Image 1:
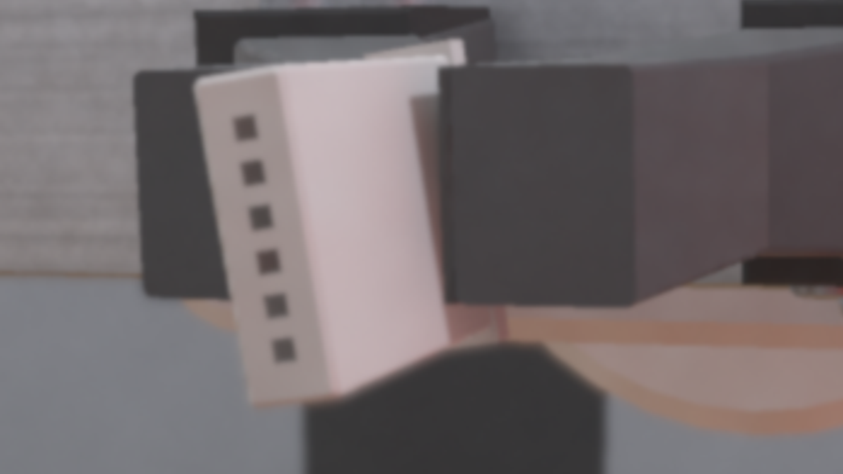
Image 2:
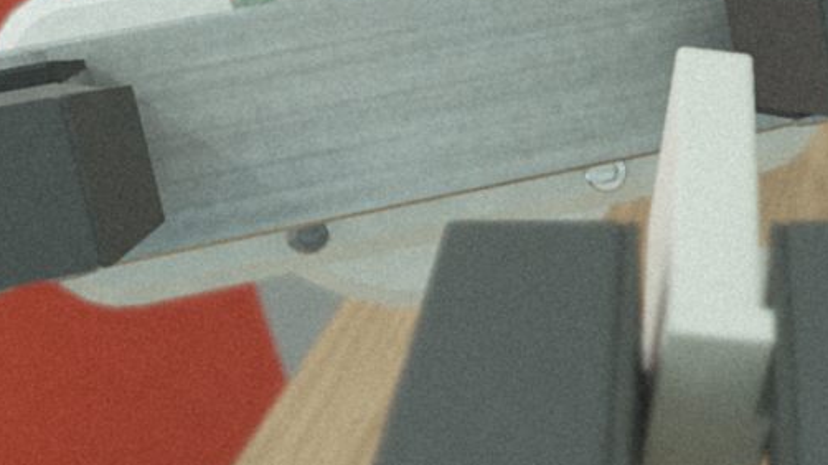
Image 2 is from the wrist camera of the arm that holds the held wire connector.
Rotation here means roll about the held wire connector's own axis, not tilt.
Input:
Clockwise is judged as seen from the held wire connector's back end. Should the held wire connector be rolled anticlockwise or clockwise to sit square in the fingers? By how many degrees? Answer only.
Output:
anticlockwise, 8°
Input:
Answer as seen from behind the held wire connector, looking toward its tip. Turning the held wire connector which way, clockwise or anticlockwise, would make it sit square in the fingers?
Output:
anticlockwise
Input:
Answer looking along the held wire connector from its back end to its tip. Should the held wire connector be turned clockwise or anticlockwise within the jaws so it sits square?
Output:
anticlockwise
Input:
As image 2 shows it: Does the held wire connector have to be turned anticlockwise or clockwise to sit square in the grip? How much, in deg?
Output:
anticlockwise, 8°
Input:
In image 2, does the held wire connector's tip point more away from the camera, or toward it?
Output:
away
